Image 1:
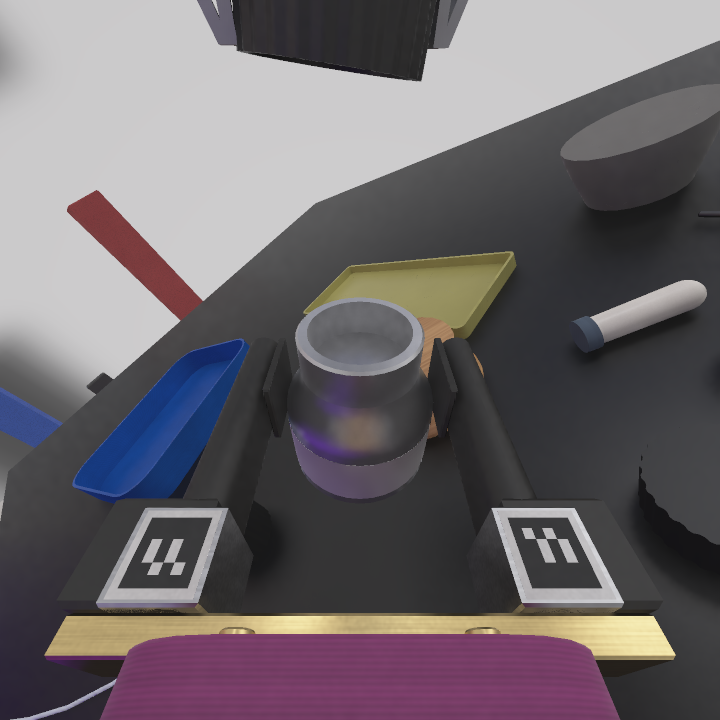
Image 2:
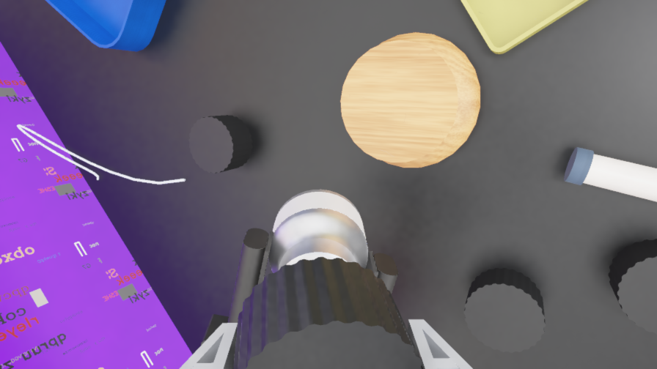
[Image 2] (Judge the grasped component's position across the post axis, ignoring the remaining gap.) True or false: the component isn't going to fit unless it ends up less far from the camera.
False
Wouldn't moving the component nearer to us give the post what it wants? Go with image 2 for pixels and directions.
No
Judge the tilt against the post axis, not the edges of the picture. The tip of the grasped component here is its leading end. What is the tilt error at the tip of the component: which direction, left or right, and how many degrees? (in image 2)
Left, 7.0°
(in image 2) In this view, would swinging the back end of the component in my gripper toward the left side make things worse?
No
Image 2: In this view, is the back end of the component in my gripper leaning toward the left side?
No
